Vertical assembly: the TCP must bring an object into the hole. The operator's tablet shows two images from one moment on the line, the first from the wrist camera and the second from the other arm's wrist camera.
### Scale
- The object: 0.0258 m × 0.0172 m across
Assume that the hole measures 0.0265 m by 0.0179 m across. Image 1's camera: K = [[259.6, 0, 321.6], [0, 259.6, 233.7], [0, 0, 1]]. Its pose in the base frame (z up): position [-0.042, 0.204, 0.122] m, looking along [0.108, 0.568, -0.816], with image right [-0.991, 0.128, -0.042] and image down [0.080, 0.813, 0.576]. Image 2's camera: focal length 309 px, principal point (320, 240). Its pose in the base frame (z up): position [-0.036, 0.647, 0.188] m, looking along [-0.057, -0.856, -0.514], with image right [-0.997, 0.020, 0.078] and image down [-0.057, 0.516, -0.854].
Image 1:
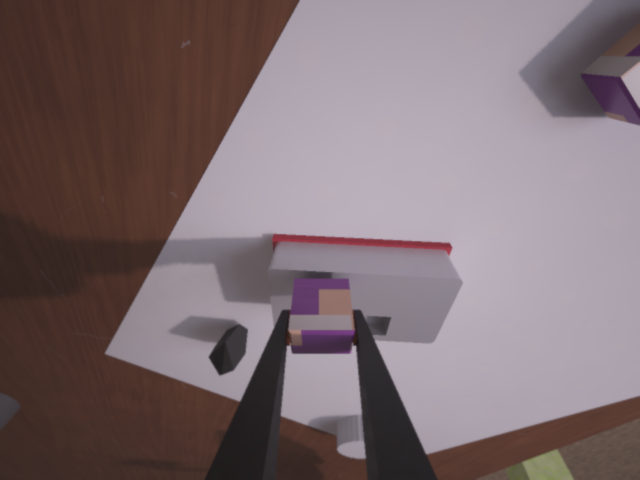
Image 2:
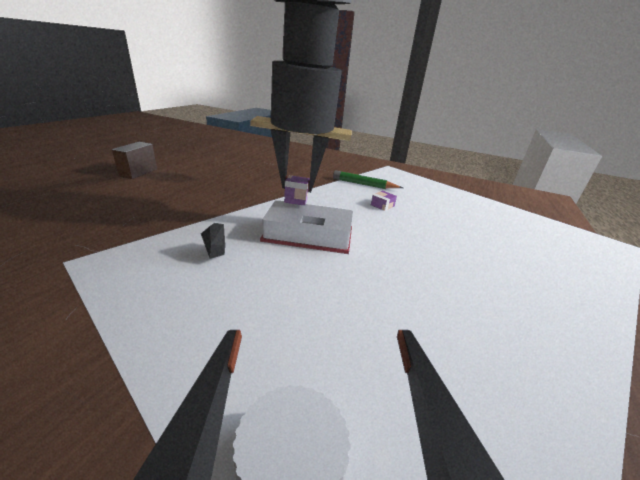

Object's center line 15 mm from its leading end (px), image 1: (321, 314)
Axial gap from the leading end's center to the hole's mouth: 4.9 mm
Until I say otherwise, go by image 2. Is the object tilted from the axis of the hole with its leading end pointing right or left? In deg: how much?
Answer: 2° left
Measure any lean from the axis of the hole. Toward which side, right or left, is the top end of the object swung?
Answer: right
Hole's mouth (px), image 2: (312, 220)
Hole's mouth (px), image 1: (365, 325)
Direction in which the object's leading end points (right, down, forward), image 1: [0.00, -0.60, 0.80]
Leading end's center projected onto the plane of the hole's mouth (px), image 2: (295, 205)
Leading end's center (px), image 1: (321, 289)
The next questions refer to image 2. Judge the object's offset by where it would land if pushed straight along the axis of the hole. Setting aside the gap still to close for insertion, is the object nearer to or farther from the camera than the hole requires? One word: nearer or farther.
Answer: farther
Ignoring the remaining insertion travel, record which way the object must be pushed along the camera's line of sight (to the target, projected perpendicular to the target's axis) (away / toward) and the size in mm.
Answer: Toward, 37.7 mm
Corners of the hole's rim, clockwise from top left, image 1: (344, 314), (391, 317), (385, 335), (342, 333)
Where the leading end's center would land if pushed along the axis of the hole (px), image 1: (322, 281)
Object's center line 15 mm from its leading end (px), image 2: (296, 190)
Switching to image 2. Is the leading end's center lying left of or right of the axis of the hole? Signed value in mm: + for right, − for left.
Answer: -21.1
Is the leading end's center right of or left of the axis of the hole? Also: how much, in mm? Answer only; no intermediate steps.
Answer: 21.1 mm left
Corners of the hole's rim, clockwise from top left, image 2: (302, 215), (325, 218), (323, 225), (299, 222)
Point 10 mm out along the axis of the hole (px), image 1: (367, 340)
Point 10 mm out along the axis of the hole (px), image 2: (313, 212)
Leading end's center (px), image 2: (295, 201)
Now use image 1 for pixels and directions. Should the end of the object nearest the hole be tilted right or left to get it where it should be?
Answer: right
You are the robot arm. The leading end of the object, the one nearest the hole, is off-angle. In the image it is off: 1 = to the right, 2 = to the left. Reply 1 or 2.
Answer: 2
